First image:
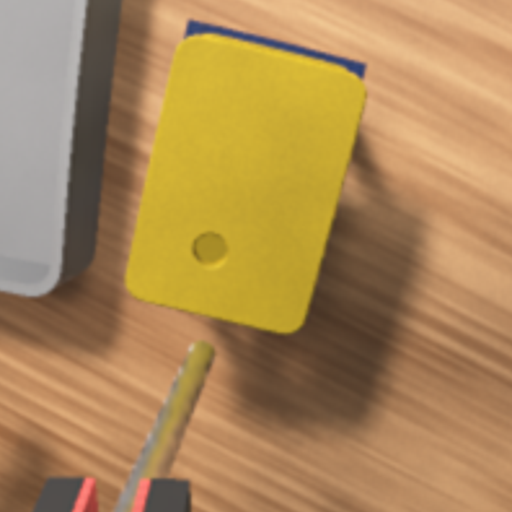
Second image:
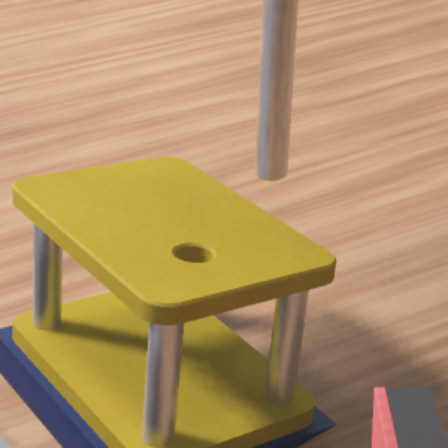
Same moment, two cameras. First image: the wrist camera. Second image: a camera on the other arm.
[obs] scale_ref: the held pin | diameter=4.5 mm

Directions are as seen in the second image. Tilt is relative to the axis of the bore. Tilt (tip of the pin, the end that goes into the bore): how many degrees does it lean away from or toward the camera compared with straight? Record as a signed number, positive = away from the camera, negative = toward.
3°

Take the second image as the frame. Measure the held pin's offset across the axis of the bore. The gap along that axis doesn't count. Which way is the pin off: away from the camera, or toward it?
toward

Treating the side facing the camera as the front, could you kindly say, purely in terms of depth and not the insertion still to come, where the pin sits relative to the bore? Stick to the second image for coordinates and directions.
In front of it

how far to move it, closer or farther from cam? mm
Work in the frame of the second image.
farther, 8.5 mm

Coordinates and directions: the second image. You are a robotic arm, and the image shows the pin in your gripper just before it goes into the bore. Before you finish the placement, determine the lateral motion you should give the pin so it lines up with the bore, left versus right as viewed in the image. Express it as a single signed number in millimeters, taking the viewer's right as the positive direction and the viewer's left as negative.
-9.9 mm

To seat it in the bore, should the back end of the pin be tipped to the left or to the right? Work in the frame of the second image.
right

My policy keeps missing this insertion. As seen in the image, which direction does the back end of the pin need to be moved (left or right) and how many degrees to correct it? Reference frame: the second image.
Right, 3 degrees

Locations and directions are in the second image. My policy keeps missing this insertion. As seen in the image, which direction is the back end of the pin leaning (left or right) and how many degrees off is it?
Left, 3 degrees
